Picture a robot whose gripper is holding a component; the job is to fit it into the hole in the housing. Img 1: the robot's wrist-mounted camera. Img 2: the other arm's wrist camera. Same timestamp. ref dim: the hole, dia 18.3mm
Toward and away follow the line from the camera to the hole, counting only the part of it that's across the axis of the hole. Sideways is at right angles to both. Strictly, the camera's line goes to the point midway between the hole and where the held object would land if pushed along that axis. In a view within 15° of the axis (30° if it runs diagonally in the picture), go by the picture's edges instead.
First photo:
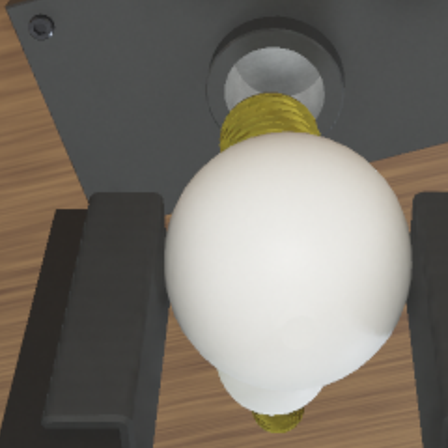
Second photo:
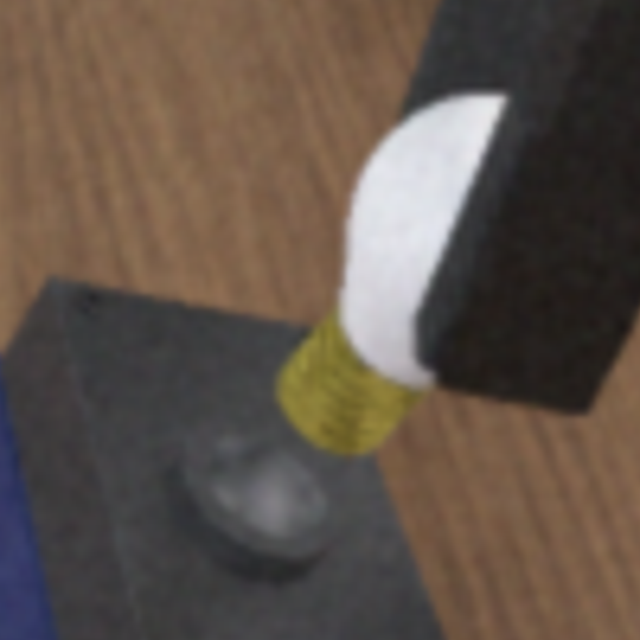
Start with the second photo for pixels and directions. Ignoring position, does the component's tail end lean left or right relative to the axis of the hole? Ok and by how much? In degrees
right, 5°

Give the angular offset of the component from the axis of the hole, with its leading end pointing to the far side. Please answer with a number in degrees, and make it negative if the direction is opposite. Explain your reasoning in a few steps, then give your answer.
Leading end at x=328, y=407
20 mm back along its center line: x=410, y=318
If it were straight, that would be at x=404, y=302
The difference has a component of 8.7 px to the near side
At about 4.03 px/mm, that's 8.7 / 4.03 = 2.2 mm
Its tail end leans asin(2.2 / 20) = 6° that way, so its leading end points to the far side
Answer: 6
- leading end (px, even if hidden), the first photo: x=268, y=135
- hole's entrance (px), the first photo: x=274, y=93
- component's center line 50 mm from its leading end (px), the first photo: x=297, y=312
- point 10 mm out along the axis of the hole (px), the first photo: x=271, y=118
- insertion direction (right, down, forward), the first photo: [0.04, -0.32, 0.95]
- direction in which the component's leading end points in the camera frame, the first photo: [-0.10, -0.28, 0.95]
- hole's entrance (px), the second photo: x=265, y=486
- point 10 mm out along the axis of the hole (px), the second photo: x=301, y=439
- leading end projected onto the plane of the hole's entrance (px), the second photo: x=268, y=487
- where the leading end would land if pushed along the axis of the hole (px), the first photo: x=274, y=91

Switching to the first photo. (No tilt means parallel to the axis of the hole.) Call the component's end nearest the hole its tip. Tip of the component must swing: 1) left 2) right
2
